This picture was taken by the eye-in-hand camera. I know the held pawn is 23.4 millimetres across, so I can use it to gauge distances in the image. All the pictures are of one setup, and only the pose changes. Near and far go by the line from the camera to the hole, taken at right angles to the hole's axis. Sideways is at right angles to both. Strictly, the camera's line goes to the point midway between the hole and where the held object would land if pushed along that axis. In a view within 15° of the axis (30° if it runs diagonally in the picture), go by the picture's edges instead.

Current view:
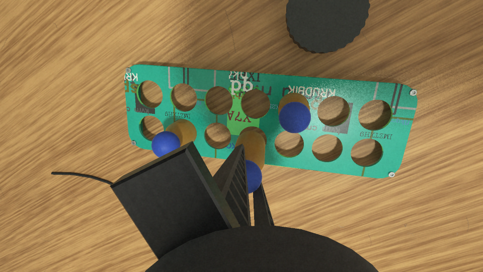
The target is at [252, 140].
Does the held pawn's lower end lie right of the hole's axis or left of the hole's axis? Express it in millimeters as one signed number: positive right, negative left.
0.0

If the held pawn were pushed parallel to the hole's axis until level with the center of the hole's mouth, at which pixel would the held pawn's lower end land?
[252, 140]

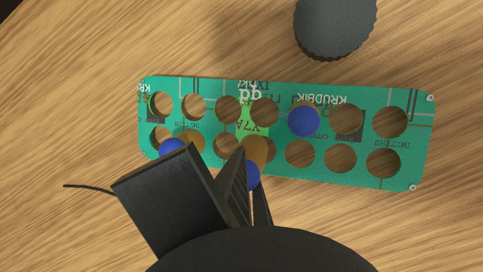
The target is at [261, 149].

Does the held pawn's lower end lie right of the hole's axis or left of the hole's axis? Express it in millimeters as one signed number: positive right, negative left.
-5.8

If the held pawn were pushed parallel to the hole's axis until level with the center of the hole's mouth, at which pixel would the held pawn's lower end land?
[254, 146]

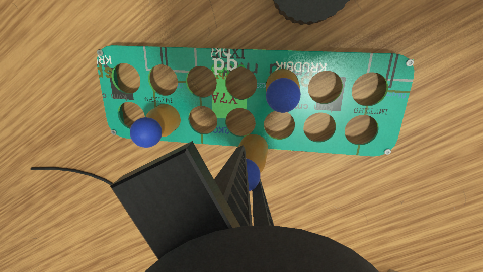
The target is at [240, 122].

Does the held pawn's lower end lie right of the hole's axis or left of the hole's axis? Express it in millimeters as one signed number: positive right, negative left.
16.4

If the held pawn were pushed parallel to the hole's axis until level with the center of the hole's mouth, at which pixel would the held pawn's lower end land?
[253, 146]

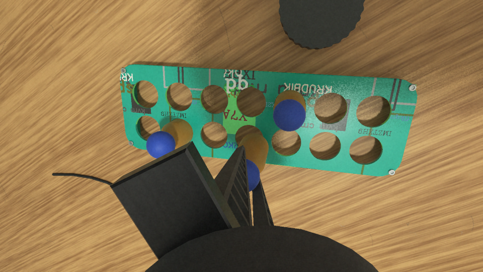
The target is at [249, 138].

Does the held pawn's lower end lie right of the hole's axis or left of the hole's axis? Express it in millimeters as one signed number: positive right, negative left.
6.7

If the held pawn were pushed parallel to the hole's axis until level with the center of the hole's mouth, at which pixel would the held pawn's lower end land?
[255, 143]

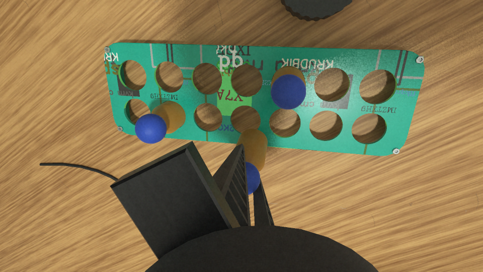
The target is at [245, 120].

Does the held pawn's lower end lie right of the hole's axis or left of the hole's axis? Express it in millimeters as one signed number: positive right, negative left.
12.1

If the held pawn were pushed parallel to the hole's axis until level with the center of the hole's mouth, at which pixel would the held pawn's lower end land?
[253, 141]

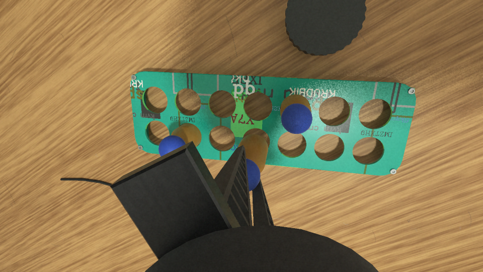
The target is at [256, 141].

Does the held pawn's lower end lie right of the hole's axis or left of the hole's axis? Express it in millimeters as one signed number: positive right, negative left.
0.0

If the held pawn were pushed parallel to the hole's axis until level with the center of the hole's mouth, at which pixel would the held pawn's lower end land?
[256, 141]

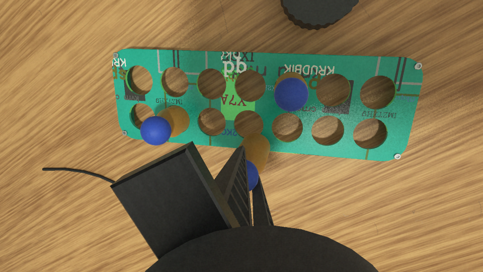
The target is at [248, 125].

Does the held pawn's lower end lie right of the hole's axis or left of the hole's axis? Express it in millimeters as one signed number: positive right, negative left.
12.6

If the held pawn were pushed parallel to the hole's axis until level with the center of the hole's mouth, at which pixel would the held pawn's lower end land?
[256, 145]

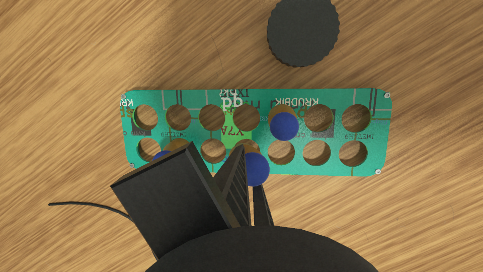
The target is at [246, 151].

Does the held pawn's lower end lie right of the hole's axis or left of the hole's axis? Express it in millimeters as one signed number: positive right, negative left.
-1.7

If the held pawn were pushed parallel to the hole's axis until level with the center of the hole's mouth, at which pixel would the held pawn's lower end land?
[245, 149]
